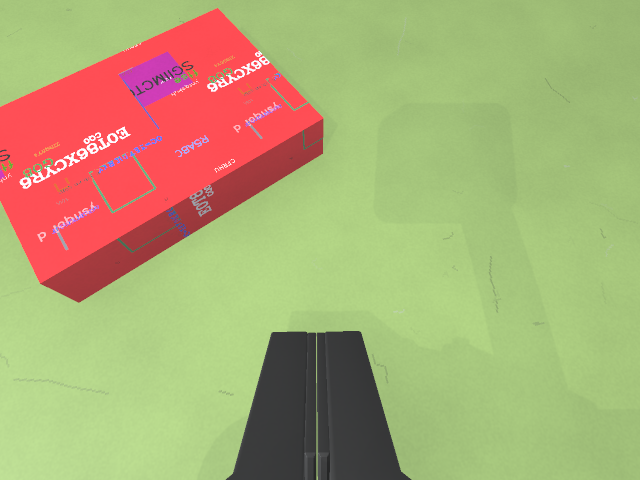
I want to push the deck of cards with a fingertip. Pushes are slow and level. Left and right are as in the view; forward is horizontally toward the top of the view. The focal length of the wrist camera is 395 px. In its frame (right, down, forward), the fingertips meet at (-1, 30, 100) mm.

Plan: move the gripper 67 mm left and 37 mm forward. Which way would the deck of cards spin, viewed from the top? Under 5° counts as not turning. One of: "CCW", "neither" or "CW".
CW

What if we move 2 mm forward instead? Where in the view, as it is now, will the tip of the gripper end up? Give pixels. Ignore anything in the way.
(316, 348)
